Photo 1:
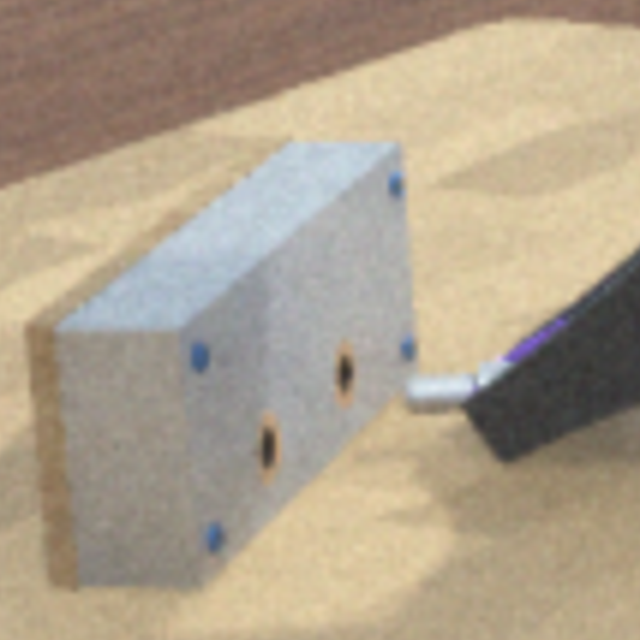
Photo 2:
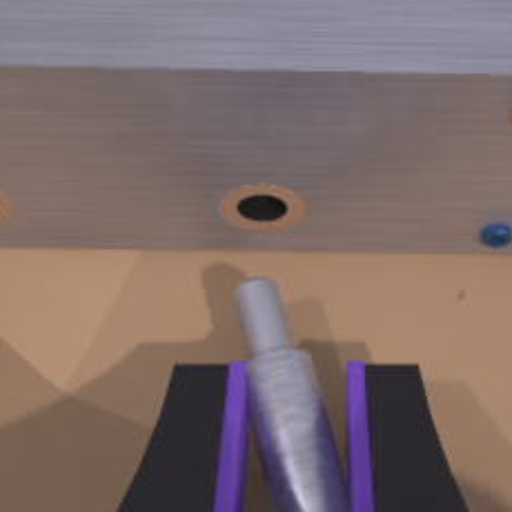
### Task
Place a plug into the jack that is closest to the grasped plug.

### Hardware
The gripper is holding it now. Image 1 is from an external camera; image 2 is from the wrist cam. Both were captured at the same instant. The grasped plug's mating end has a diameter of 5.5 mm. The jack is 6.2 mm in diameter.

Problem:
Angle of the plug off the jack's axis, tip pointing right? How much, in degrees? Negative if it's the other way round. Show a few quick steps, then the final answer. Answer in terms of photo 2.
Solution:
Tip at (253, 285)
20 mm back along its center line: (294, 439)
If it were straight, that would be at (249, 444)
The difference has a component of 44.9 px right
At about 9.04 px/mm, that's 44.9 / 9.04 = 5.0 mm
Its rear end leans asin(5.0 / 20) = 14° that way, so its tip points left
Answer: -14
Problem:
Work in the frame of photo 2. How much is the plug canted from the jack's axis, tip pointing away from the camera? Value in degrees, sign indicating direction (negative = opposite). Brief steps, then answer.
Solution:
If it were straight, the plug would be seen about 61° from end-on
It's seen about 61° from end-on
Its rear end leans 61 - 61 = 0°
Answer: 0
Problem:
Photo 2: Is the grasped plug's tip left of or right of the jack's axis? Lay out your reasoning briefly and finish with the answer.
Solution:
Tip at (253, 285), jack at (262, 208)
Gap along the axis ≈ 9.0 mm
Pushed straight in, it lands at (255, 221)
Its miss has a component of 6.0 px left
Scale that way ≈ 8.17 px/mm
Offset = 6.0 / 8.17 = 0.7 mm
Answer: left
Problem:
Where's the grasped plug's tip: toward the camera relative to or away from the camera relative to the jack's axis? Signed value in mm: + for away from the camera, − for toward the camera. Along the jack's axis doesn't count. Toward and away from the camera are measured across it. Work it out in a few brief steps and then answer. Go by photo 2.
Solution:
Photo 2: tip at (253, 285), jack at (262, 208)
Photo 1: tip at (404, 397), jack at (344, 374)
Let g be the gap along the axis, d the offset away from photo 2's camera, and s the offset to the right in photo 2
s ≈ -0.7 mm
In photo 2 it looks 9.2 mm out along the axis: 0.84 g + 0.54 d = 9.2
In photo 1 it looks 3.1 mm across the axis (down is positive): 0.96 d - 0.28 s = 3.1
Solving: g = 9.0 mm, d = 3.0 mm
Answer: +3.0
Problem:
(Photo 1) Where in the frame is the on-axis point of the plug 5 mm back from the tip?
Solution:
(439, 395)
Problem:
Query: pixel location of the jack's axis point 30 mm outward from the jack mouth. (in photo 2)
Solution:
(256, 442)
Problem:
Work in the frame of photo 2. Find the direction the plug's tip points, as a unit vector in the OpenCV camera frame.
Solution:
[-0.25, -0.81, 0.53]
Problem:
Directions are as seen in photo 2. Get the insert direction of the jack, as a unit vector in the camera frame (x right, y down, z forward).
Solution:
[0.00, -0.84, 0.54]
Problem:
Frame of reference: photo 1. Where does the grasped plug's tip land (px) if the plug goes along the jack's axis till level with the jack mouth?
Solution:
(344, 395)
